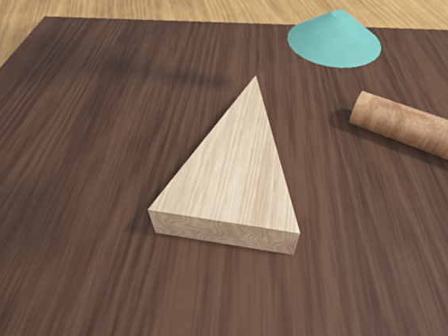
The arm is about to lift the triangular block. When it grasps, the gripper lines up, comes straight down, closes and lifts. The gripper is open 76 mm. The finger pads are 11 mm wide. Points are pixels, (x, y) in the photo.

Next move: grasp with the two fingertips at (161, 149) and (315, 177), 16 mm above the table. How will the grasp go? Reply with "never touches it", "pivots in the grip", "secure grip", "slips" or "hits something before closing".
secure grip
